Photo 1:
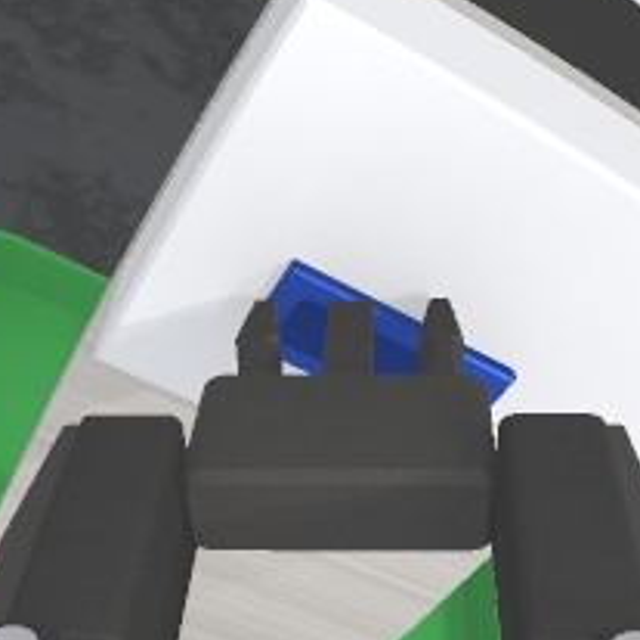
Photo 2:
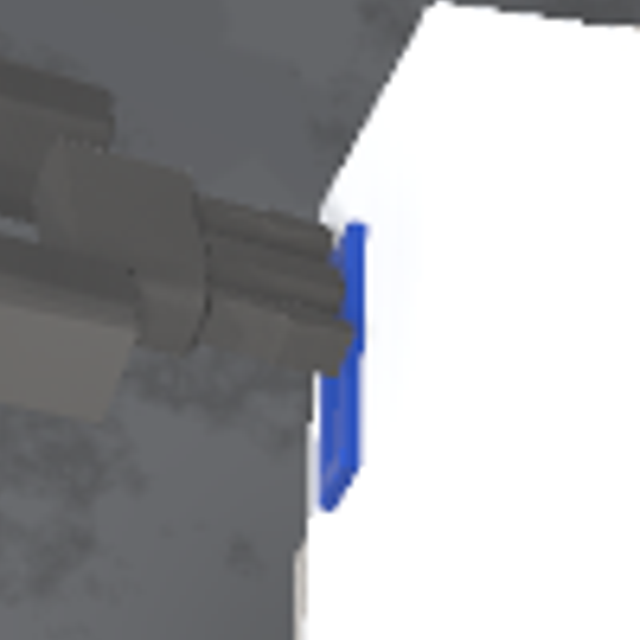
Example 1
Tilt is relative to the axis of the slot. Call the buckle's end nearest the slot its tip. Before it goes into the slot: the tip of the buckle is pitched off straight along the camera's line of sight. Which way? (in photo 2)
Away from the lens
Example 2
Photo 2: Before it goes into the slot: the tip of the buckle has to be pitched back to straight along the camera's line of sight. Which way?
Toward the lens
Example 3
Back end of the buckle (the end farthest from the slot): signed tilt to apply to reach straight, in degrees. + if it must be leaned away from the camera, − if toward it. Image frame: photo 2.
4°
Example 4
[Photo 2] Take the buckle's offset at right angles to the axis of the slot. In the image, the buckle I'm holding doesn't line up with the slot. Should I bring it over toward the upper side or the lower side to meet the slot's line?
lower
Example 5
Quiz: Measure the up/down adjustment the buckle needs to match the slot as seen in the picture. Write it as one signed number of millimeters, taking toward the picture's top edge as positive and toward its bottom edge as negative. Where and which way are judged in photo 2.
-7 mm
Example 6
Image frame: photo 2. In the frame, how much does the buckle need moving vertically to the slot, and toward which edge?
7 mm, toward the bottom edge
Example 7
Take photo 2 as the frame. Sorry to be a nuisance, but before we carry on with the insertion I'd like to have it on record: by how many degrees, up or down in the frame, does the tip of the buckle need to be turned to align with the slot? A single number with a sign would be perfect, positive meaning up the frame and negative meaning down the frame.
+6°
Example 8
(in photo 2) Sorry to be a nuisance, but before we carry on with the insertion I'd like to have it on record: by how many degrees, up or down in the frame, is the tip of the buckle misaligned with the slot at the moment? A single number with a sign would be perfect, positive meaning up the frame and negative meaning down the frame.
-6°
